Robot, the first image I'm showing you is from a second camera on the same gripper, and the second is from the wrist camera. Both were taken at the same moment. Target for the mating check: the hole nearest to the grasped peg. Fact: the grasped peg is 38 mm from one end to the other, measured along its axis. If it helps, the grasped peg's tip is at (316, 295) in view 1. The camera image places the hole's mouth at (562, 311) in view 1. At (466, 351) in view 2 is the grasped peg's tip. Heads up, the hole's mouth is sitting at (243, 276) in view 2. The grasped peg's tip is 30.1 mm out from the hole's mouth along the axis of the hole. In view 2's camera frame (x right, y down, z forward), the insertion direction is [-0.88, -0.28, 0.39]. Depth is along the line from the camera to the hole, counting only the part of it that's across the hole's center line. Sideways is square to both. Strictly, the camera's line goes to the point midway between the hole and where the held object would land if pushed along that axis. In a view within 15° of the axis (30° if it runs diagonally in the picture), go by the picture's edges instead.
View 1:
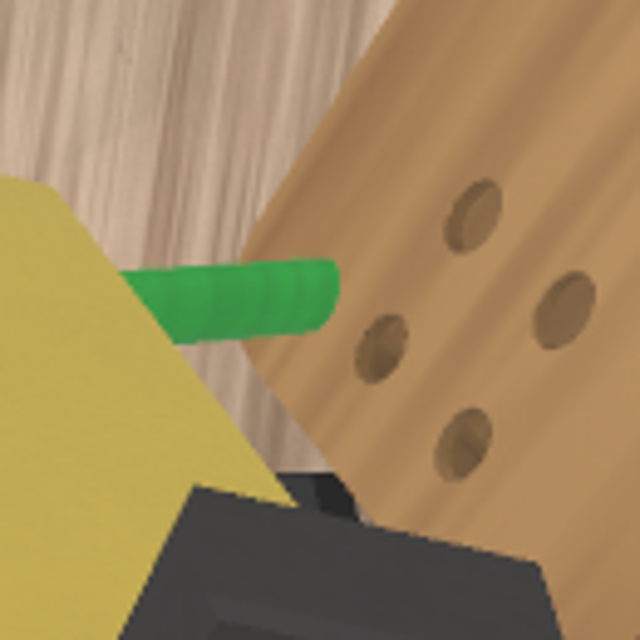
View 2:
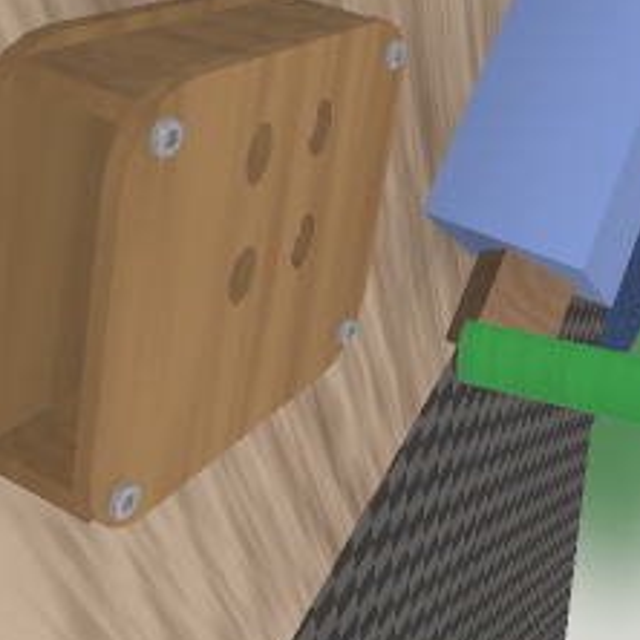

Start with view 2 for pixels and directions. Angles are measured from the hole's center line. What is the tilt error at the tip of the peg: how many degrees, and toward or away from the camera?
6° away from the camera
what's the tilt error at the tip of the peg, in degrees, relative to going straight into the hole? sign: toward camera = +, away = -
-6°
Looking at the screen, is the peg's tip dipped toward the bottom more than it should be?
Yes
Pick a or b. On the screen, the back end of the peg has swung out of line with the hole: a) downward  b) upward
b
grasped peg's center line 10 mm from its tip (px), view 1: (218, 303)
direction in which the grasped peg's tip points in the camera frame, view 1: [0.86, -0.07, 0.51]
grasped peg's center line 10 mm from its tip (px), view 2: (549, 369)
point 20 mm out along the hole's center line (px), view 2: (383, 335)
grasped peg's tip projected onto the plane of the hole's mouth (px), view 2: (247, 260)
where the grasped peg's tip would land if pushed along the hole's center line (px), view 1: (546, 323)
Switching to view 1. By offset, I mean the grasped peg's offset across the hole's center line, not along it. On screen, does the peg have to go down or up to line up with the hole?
Up
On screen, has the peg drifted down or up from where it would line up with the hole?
Down
